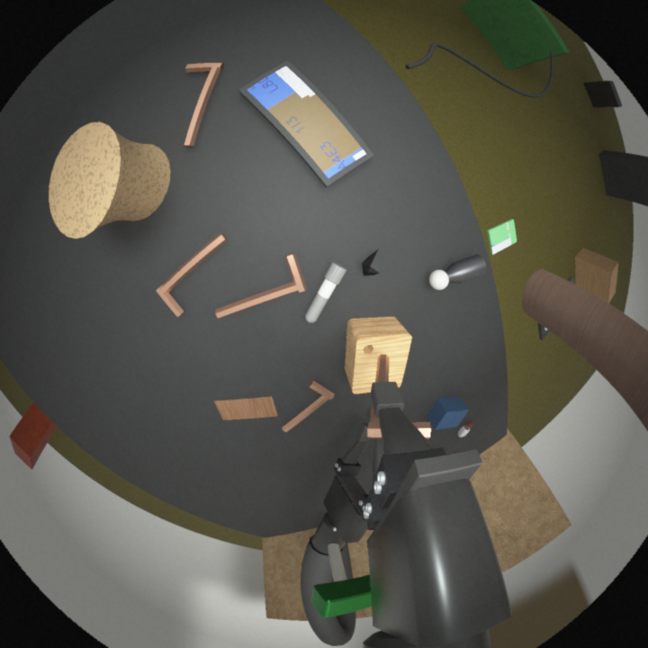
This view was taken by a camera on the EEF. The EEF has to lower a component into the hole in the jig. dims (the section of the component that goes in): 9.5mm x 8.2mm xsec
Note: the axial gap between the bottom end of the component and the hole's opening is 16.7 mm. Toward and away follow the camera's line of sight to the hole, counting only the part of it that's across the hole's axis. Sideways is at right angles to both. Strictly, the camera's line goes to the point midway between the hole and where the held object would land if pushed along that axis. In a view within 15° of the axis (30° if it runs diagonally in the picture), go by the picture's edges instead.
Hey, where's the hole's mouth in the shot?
x=368, y=349
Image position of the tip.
x=383, y=358
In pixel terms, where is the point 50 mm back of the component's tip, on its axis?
x=380, y=396
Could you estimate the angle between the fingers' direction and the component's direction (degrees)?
14 degrees
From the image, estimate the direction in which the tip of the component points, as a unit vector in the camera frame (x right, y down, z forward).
[0.25, -0.37, 0.89]
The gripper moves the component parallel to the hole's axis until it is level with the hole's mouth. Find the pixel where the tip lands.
x=377, y=347
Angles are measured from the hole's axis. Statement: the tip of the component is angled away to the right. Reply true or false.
true
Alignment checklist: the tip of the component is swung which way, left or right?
right
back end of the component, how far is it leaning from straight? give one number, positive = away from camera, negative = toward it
-16°
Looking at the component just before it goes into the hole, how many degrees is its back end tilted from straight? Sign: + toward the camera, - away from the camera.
+16°
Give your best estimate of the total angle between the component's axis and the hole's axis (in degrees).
22 degrees
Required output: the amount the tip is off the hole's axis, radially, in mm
8.1 mm
